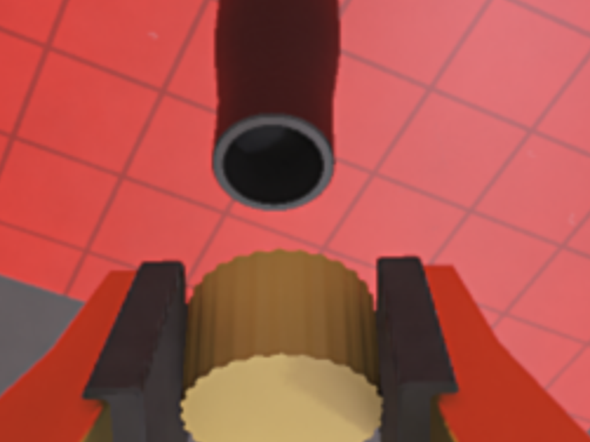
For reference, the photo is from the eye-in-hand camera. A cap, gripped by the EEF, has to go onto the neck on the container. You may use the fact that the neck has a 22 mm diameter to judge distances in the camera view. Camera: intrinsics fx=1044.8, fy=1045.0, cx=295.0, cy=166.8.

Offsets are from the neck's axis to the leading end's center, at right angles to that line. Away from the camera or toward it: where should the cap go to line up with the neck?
Away from it

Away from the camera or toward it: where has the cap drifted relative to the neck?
Toward it

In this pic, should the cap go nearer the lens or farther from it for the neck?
Farther

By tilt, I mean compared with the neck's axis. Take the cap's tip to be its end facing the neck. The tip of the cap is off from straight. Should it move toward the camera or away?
away

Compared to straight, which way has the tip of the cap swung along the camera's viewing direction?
Toward the camera

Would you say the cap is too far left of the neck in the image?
No

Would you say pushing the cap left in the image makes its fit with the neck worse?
No

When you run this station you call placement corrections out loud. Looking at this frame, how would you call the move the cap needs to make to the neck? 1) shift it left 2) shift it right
1
